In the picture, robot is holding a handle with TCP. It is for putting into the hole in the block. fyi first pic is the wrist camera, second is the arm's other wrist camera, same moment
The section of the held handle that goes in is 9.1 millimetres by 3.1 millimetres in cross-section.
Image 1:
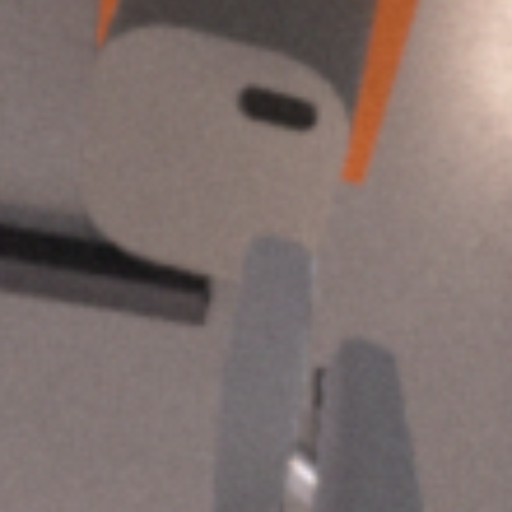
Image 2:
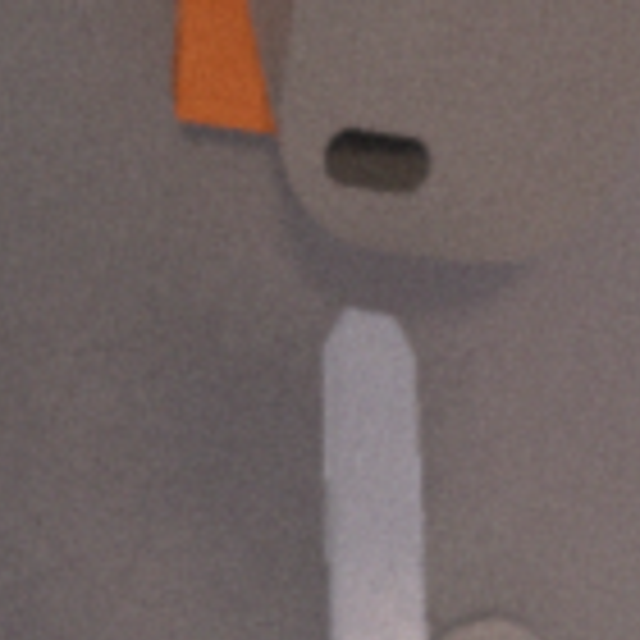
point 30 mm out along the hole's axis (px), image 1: (239, 258)
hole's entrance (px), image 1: (277, 109)
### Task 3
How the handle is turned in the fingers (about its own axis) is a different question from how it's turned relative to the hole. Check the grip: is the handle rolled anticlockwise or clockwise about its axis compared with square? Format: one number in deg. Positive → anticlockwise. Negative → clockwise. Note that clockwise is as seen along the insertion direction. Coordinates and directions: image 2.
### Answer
+12.4
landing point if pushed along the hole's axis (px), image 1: (313, 109)
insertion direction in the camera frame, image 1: [0.15, -0.82, 0.56]
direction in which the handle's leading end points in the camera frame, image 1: [0.04, -0.57, 0.82]
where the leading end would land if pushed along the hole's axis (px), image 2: (329, 172)
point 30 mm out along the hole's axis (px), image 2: (425, 324)
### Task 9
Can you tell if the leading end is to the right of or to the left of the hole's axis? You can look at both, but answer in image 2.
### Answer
left
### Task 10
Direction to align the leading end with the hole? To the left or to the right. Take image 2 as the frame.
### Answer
right
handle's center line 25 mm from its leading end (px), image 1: (270, 327)
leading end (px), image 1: (282, 244)
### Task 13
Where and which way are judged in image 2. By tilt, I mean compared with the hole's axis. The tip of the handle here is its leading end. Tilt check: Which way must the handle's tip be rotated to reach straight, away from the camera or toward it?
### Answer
The tip must be rotated 18.8° away from the camera.
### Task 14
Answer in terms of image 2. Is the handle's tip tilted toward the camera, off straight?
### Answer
Yes.
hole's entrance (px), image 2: (377, 162)
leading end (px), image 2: (367, 319)
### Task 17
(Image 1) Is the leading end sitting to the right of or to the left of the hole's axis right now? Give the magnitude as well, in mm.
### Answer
4.9 mm right
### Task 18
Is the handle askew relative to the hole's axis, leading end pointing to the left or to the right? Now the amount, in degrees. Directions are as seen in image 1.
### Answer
1.5° left
